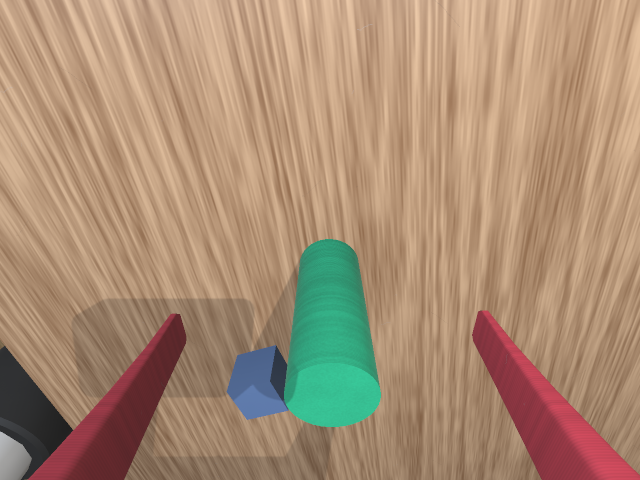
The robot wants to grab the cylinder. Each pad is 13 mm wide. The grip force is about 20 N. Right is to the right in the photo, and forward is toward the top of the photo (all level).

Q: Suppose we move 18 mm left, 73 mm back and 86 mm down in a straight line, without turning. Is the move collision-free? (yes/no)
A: no
